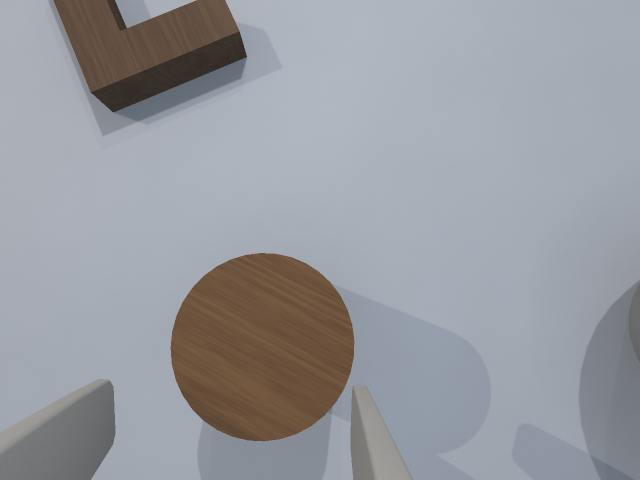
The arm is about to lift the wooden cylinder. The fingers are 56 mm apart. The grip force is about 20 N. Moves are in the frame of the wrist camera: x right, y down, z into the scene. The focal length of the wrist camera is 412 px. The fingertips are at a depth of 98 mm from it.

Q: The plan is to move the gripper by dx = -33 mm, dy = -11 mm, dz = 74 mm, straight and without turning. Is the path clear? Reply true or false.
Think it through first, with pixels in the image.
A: Path of the gripper's tip: [232, 412] to [191, 310]
Height above the table: 77 mm to 4 mm
After 12 mm, a finger hits the wooden cylinder at [330, 407].
Answer: false

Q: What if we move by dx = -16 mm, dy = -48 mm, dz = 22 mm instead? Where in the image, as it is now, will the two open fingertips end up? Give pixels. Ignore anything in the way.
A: [94, 211] and [288, 216]

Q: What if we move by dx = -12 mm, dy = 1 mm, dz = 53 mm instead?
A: [155, 351] and [308, 354]

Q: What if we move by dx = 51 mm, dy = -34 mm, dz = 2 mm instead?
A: [328, 265] and [560, 271]

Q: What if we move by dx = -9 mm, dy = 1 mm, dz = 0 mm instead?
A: [76, 412] and [312, 417]
